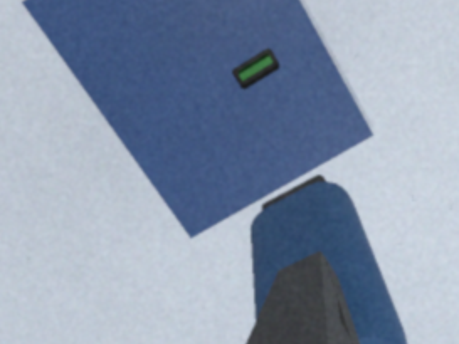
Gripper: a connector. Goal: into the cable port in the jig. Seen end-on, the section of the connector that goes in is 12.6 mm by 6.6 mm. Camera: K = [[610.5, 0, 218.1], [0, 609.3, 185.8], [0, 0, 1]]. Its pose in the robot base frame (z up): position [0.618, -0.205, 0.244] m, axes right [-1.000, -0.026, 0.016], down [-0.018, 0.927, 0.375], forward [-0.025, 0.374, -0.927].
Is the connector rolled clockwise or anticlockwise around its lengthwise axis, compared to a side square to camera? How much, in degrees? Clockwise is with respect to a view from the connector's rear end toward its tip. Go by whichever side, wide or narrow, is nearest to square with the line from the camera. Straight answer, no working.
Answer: Anticlockwise, 18°
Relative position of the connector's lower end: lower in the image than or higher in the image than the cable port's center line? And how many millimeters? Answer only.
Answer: Lower, 9 mm
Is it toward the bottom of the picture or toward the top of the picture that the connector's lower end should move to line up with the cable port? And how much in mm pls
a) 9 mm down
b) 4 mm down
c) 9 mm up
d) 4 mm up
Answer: c
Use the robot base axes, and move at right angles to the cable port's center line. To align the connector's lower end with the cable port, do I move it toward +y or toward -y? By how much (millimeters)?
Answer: -y, 9 mm
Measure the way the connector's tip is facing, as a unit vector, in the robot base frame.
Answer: [-0.03, -0.07, -1.00]
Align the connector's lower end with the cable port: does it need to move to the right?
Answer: No
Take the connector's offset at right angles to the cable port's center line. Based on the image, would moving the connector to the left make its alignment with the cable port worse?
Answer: No
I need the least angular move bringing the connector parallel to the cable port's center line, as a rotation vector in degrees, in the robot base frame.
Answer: [4, -2, 0]
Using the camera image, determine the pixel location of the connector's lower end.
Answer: (298, 202)
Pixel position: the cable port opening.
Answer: (256, 69)
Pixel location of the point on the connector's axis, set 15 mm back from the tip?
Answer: (307, 246)
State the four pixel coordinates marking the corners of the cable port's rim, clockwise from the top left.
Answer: (230, 70), (269, 46), (281, 67), (242, 91)
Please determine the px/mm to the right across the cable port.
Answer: 3.5
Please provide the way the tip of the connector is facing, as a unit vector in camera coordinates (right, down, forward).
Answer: [0.02, -0.43, 0.90]
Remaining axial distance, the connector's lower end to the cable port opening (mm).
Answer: Hard to tell from nearly end-on: roughly 67 to 86 mm. A side view would settle it.
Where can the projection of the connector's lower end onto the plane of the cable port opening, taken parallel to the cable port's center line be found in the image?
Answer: (263, 101)
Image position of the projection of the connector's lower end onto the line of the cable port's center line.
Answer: (287, 152)
